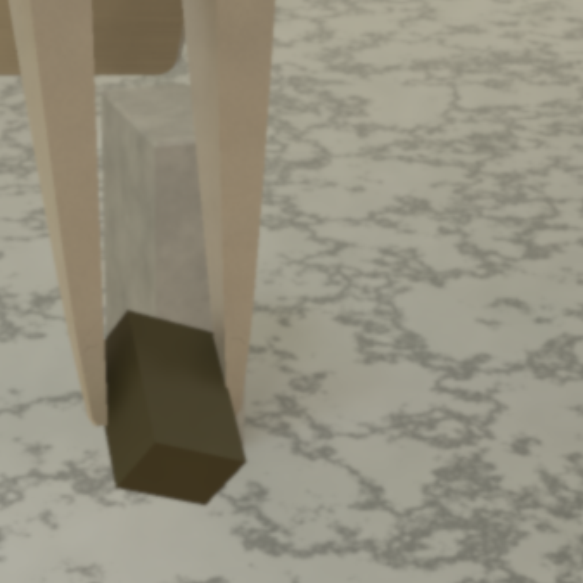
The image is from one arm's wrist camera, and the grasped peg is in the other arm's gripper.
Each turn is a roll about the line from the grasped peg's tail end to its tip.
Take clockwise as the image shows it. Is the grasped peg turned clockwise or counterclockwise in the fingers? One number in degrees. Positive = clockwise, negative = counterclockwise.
+24

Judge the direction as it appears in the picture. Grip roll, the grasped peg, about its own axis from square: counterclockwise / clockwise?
Clockwise

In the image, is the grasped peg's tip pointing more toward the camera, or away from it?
Toward

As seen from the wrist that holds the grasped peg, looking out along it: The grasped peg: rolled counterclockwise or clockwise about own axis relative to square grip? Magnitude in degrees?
Counterclockwise, 24°
